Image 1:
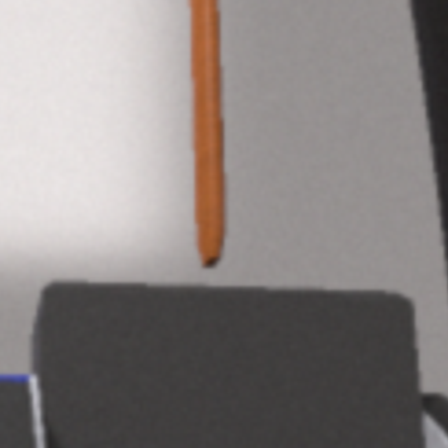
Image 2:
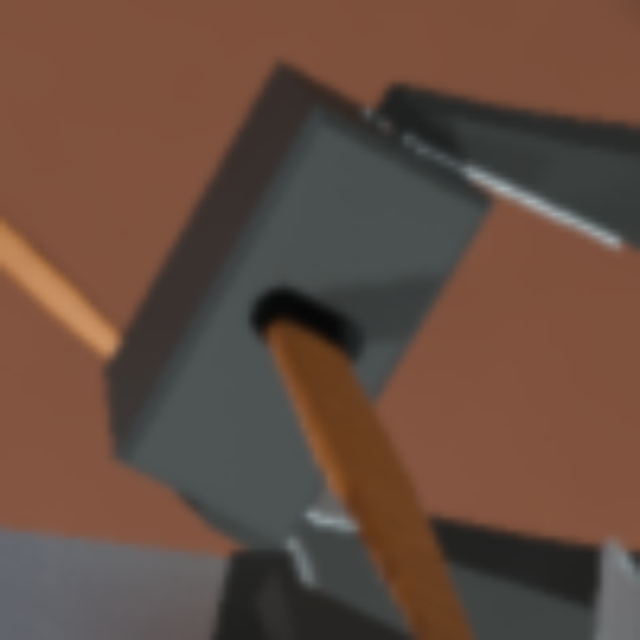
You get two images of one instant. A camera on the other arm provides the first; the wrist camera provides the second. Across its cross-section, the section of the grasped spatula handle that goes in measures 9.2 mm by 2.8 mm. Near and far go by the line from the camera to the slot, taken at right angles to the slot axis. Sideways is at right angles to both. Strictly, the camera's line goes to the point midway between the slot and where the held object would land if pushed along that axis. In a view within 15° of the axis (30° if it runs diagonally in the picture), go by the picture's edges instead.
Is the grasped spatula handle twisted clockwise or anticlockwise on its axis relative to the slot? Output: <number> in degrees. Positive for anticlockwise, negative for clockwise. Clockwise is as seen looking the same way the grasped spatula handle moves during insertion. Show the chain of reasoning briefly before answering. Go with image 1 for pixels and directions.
Across its leading end, its midline runs from (205, 262) to (218, 263)
Matched to the slot, that would run from (205, 262) to (218, 263)
So it's rolled about 0°
So: 0
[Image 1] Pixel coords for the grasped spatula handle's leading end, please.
(211, 262)
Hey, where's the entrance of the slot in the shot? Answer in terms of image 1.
(215, 305)
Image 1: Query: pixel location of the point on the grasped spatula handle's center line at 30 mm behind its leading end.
(205, 58)
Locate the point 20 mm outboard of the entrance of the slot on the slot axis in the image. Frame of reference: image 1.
(210, 162)
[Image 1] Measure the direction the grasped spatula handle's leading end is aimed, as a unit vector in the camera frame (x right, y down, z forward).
[-0.02, 0.95, -0.30]
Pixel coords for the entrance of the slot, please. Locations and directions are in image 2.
(307, 330)
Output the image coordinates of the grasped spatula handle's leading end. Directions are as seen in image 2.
(302, 339)
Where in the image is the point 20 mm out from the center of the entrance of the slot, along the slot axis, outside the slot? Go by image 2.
(333, 385)
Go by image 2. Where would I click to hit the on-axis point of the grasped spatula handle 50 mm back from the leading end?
(382, 508)
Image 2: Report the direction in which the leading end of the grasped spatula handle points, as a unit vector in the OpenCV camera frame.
[-0.03, -0.25, 0.97]
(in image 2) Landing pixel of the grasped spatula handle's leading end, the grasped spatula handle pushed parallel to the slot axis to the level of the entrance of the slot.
(295, 323)
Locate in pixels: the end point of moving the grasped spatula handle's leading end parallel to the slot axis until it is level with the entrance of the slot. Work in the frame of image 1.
(213, 308)
